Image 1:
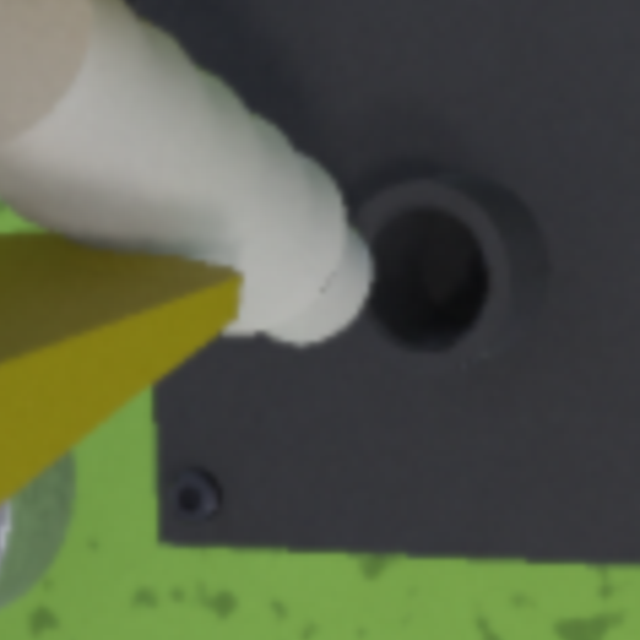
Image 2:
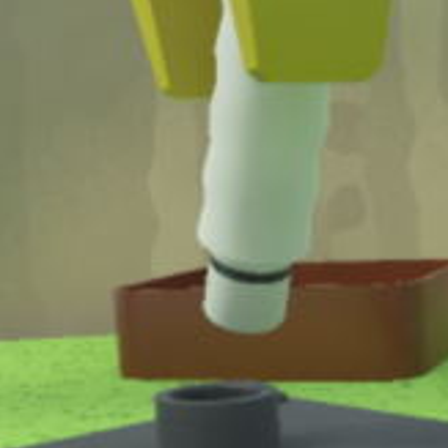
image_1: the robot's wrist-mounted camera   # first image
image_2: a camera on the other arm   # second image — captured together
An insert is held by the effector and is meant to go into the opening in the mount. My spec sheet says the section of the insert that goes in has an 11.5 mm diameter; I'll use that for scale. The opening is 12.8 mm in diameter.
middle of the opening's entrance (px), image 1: (421, 277)
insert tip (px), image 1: (311, 280)
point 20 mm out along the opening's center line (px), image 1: (309, 308)
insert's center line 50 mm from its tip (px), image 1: (9, 63)
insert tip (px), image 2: (244, 314)
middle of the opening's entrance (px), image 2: (215, 392)
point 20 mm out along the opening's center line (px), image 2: (206, 254)
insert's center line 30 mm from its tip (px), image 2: (268, 119)
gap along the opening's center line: 10.8 mm
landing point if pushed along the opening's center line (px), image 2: (248, 387)
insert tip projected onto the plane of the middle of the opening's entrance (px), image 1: (371, 265)
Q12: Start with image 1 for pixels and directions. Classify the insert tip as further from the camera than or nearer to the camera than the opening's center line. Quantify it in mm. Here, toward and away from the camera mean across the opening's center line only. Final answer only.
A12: further, 4.8 mm
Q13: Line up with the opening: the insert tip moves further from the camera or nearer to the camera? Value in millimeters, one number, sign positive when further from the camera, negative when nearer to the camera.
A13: -4.8
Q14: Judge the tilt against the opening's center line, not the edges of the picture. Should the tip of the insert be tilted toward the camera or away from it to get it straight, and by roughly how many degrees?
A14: Toward the camera, 12°
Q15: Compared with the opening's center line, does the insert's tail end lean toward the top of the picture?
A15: yes
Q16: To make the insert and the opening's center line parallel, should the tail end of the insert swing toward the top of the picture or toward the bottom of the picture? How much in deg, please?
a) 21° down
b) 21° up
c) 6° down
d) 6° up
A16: a
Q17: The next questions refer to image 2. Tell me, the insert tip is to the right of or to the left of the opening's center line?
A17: right
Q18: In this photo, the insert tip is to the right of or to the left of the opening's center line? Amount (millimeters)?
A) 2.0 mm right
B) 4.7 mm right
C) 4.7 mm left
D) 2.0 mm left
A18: B
